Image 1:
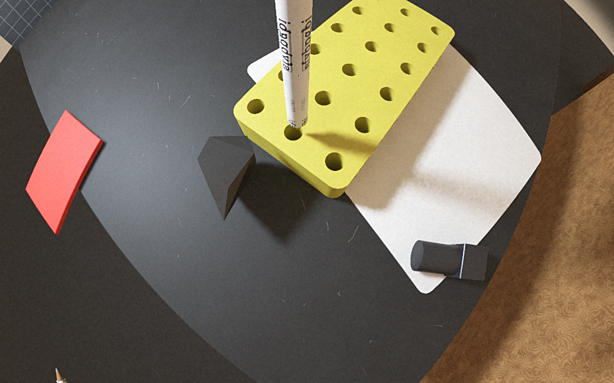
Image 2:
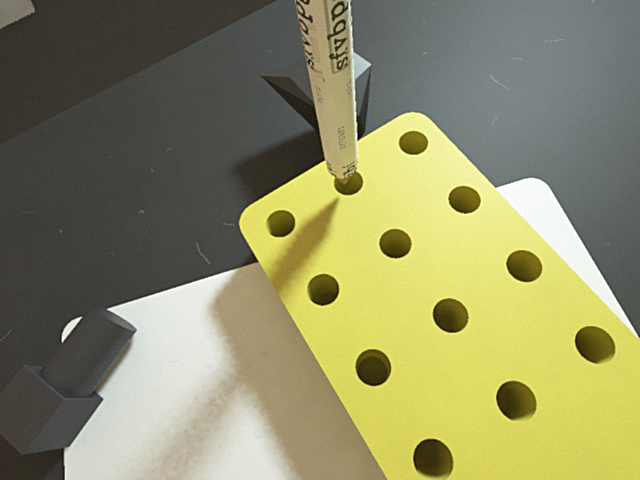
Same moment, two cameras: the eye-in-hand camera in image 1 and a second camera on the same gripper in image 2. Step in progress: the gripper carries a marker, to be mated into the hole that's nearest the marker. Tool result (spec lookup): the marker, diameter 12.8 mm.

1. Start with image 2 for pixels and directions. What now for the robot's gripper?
Move the marker 1.8 mm right and 3.0 mm to the far side. Then slide it straight in.
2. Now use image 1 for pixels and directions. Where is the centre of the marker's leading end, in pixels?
(298, 129)
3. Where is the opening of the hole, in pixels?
(293, 132)
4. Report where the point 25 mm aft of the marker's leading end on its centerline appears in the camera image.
(297, 111)
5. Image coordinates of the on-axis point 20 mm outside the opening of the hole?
(291, 118)
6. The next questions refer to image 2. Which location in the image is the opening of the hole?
(348, 182)
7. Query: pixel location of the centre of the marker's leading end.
(344, 182)
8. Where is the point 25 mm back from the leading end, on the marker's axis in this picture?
(340, 151)
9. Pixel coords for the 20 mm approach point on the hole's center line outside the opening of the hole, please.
(346, 157)
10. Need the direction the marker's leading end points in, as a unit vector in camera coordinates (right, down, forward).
[0.12, 0.35, 0.93]
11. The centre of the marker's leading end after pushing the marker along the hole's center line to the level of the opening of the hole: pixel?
(345, 188)
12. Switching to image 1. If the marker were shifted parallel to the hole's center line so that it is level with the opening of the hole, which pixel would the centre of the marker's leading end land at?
(298, 132)
